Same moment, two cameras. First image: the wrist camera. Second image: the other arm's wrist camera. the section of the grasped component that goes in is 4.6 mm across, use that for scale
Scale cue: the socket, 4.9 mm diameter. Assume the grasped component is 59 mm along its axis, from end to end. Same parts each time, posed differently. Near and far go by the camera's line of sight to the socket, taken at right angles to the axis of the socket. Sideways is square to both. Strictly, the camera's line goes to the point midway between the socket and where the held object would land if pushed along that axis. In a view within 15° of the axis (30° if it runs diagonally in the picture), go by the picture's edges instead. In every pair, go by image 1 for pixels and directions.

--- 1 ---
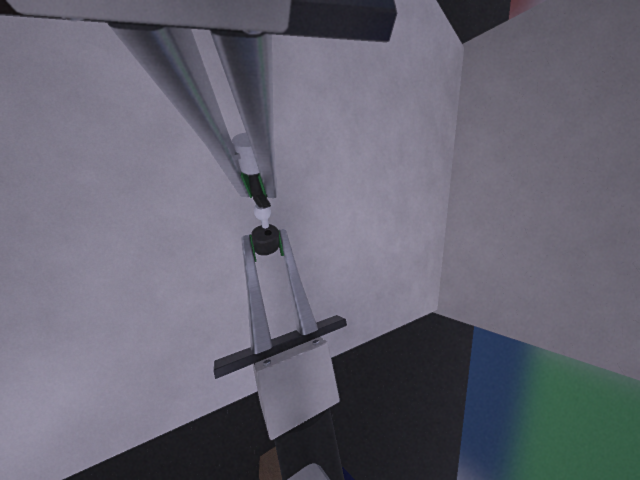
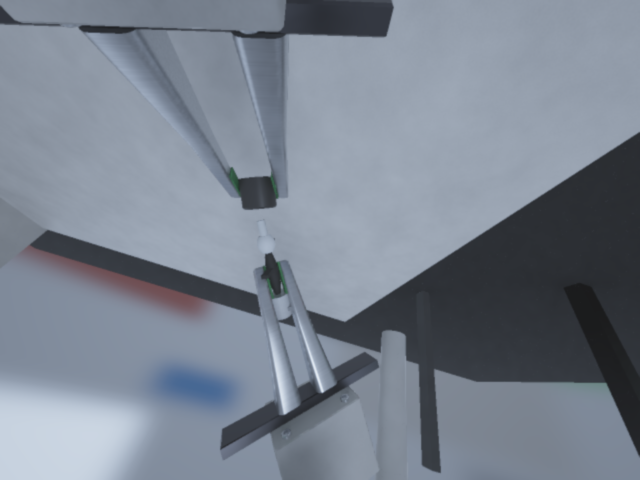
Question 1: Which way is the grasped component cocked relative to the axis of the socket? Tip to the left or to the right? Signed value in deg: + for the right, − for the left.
5
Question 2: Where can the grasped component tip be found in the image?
[265, 225]
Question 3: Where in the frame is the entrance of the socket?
[268, 232]
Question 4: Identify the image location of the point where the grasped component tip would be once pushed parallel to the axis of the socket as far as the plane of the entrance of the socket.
[266, 231]

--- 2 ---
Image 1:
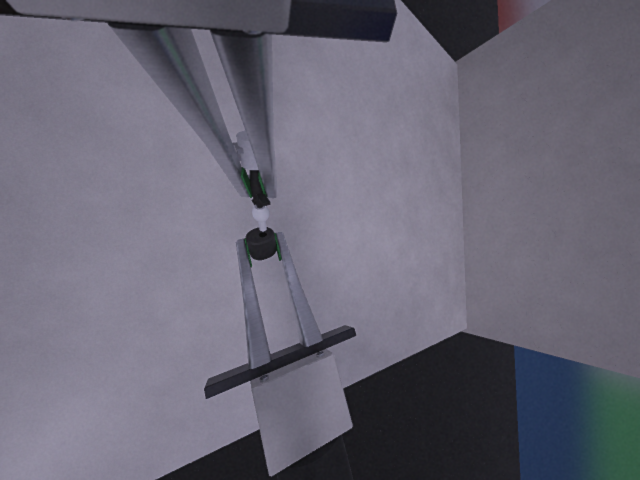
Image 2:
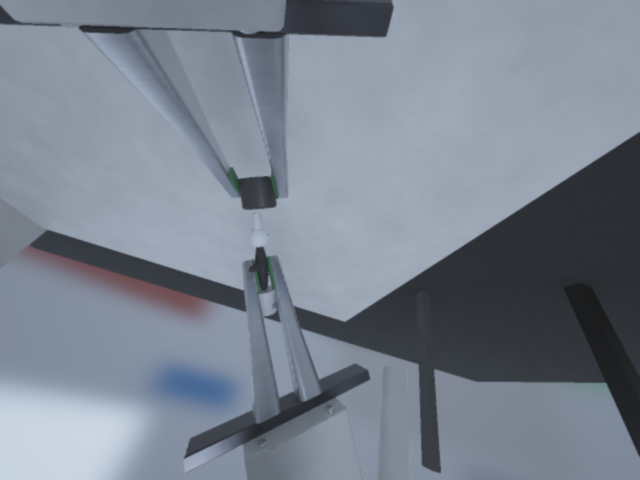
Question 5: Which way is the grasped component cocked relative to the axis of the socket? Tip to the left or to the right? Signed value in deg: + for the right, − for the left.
-2
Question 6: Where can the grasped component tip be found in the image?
[263, 229]
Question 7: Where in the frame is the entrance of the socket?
[262, 234]
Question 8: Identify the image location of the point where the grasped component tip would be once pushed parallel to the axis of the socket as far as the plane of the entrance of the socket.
[263, 231]

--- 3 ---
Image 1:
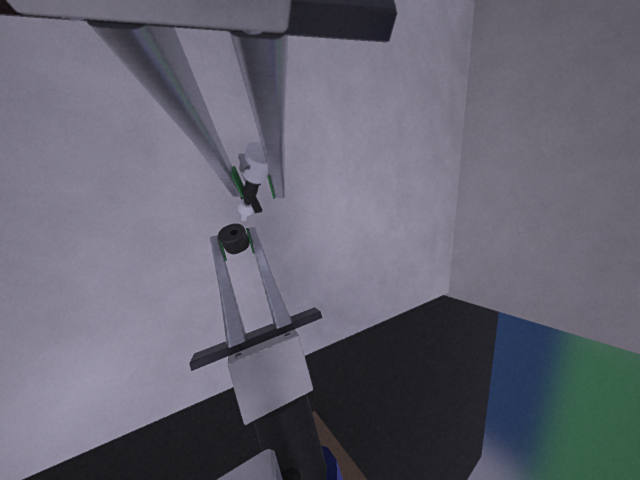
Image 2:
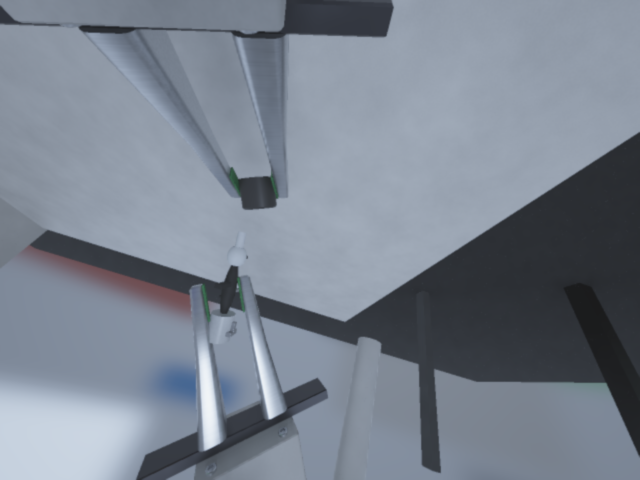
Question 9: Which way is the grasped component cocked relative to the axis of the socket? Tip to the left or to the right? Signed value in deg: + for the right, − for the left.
-16
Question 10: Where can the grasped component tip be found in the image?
[243, 218]
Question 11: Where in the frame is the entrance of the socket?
[234, 232]
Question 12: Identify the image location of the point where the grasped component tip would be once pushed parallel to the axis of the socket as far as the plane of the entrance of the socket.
[247, 228]

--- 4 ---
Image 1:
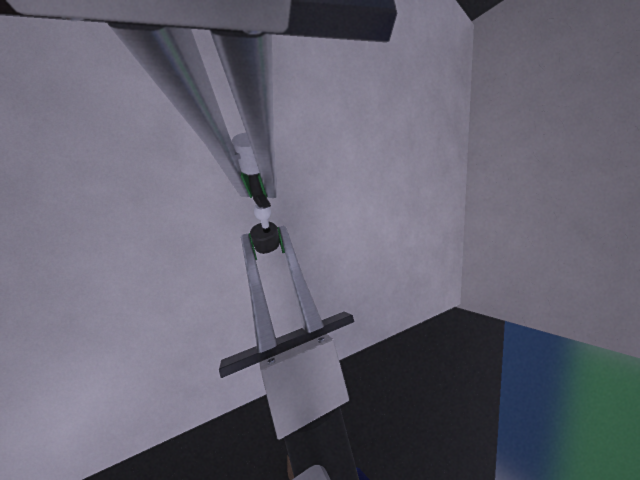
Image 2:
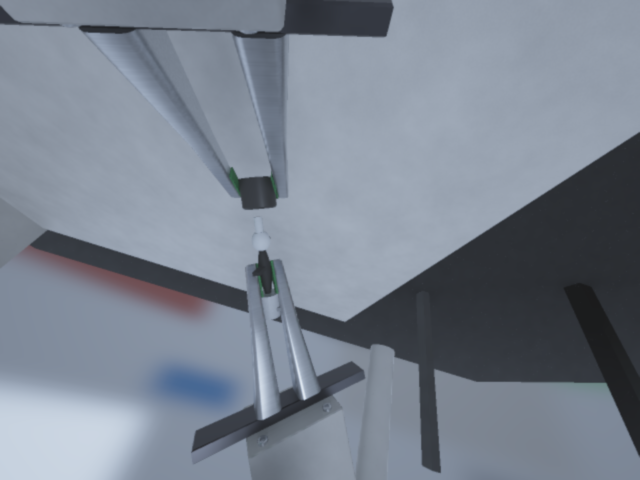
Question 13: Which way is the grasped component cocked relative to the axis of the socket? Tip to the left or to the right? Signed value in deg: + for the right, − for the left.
0
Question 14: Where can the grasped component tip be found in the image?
[265, 225]
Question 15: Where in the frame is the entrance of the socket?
[266, 229]
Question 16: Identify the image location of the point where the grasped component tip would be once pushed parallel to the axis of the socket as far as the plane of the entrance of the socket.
[266, 229]

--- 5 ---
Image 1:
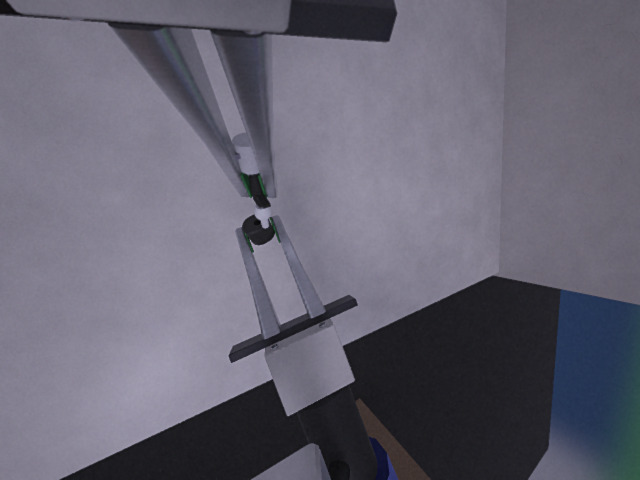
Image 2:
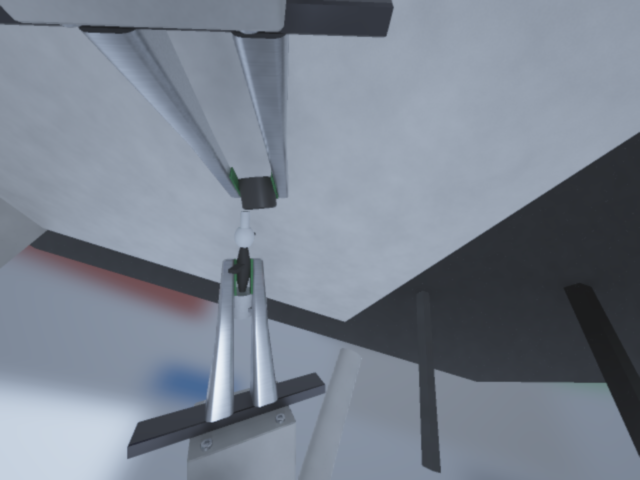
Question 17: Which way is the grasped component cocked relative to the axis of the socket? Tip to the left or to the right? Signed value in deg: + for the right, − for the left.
-11
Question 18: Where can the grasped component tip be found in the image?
[265, 225]
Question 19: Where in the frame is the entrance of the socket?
[257, 222]
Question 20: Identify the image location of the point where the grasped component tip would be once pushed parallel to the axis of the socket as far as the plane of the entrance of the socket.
[265, 226]
